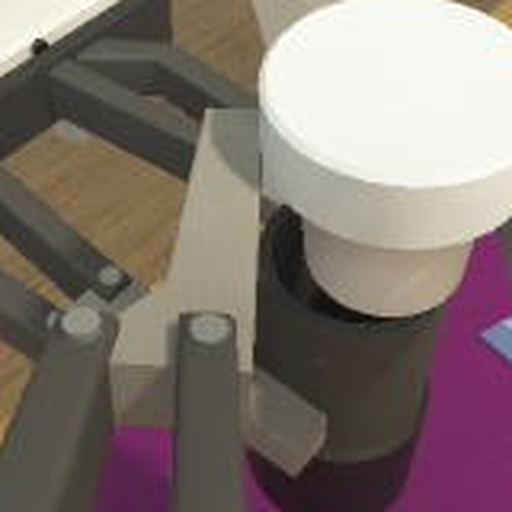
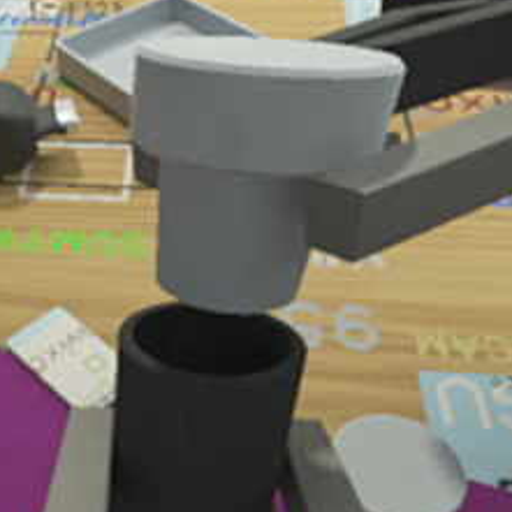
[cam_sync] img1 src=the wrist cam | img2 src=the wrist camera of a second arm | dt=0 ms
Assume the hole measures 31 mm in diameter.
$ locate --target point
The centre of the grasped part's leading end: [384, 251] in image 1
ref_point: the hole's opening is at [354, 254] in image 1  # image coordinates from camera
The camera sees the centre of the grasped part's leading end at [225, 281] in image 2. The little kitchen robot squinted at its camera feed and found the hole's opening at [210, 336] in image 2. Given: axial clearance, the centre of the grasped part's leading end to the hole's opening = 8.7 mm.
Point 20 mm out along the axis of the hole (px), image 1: [364, 181]
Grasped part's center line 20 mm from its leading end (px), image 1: [392, 172]
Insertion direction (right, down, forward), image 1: [0.02, 0.73, 0.68]
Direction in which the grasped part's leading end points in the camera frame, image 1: [0.06, 0.73, 0.68]
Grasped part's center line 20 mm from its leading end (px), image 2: [243, 178]
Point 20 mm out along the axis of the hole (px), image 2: [224, 236]
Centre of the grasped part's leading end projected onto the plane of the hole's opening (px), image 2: [219, 322]
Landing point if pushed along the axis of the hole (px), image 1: [378, 281]
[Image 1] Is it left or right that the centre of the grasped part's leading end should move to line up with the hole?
Left
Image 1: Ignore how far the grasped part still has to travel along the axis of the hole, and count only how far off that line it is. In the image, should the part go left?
Yes
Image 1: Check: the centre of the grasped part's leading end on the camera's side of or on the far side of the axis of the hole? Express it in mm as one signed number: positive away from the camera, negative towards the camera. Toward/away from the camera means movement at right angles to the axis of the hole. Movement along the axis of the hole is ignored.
-5.2
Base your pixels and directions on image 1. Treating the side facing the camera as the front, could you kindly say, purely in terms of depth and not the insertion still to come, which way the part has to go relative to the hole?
Toward the back
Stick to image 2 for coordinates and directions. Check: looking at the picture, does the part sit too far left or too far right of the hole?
Too far right
